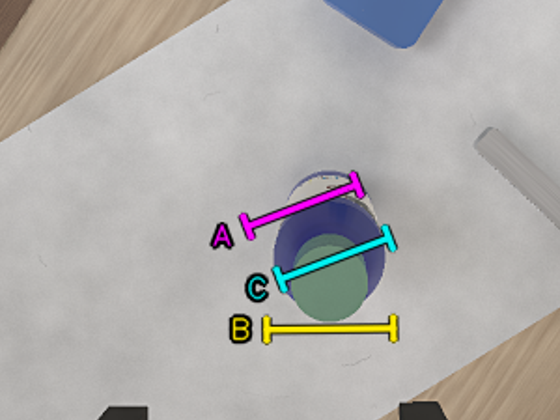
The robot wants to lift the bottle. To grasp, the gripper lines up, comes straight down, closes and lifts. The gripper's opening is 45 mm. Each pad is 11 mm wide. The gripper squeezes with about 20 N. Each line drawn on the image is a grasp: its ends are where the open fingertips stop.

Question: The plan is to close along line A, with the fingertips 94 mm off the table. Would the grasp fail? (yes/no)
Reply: yes
